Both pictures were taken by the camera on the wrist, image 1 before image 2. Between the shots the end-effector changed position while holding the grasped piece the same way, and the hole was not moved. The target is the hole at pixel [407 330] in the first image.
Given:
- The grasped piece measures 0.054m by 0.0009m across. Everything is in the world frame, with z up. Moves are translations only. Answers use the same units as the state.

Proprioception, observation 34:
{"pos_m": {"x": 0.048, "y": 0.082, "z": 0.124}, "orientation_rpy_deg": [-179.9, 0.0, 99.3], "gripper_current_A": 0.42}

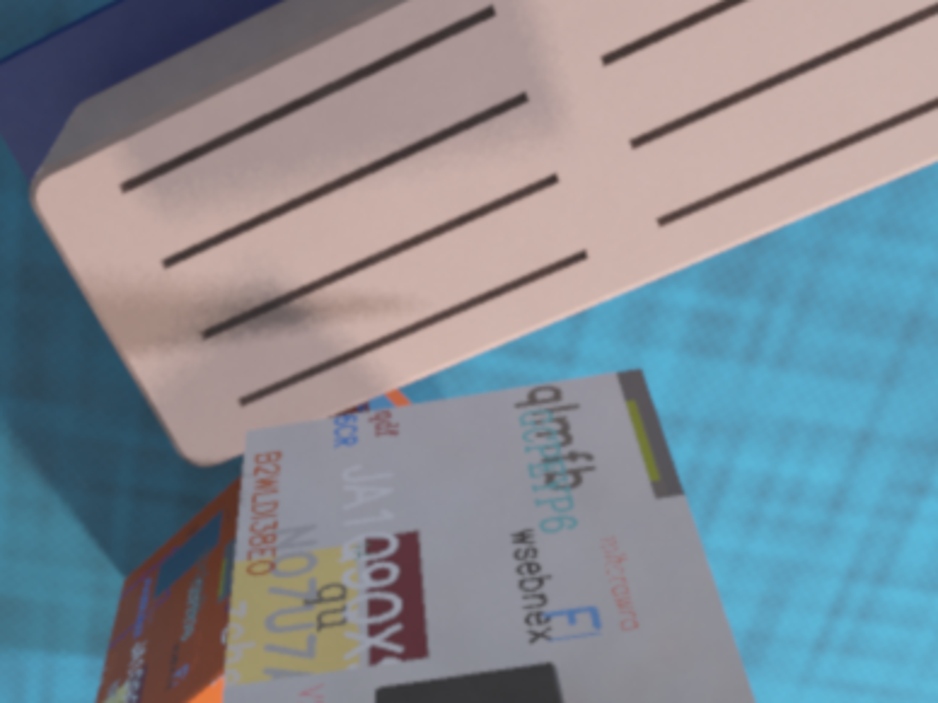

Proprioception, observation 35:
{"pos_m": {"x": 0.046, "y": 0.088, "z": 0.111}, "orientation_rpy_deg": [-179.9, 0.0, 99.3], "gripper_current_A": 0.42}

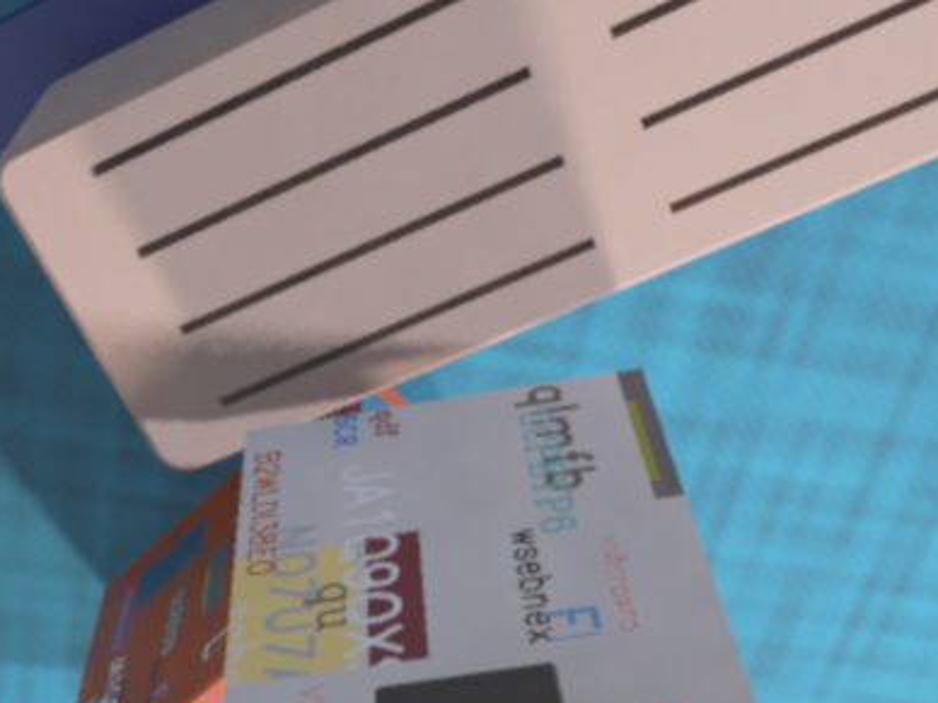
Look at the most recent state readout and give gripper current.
0.42 A

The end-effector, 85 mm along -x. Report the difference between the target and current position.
{"x": -0.085, "y": 0.000, "z": 0.000}

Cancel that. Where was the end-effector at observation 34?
{"x": 0.048, "y": 0.082, "z": 0.124}
